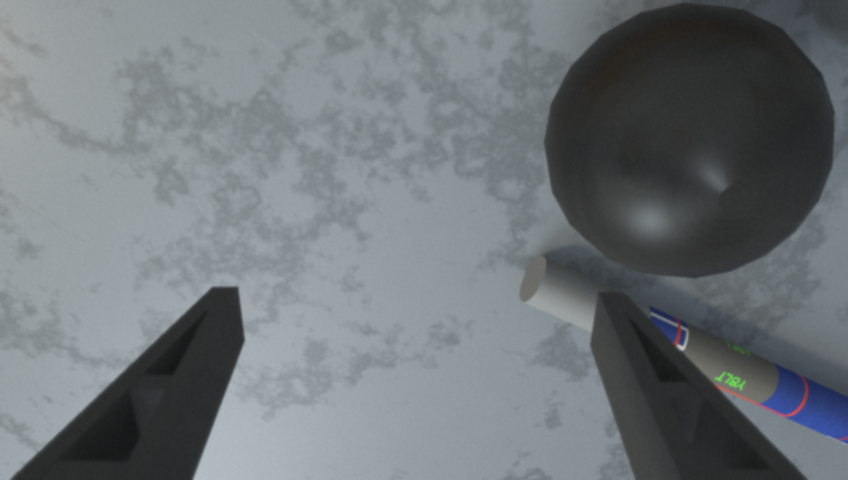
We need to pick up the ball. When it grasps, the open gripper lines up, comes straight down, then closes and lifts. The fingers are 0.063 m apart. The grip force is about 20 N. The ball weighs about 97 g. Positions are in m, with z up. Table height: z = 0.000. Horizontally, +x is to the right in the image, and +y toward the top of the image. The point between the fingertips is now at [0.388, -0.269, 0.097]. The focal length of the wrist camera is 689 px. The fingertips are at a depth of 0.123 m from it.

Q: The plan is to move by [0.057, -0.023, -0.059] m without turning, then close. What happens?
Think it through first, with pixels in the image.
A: Open fingertips: [514, 262] and [746, 266]
Their height above the table: 0.038 m
Way in: clear.
The fingers overlap it by 0.016 m from their tips.
They only catch its edge, so the first finger pushes it aside.
Answer: A finger catches its edge, and pushes it aside.
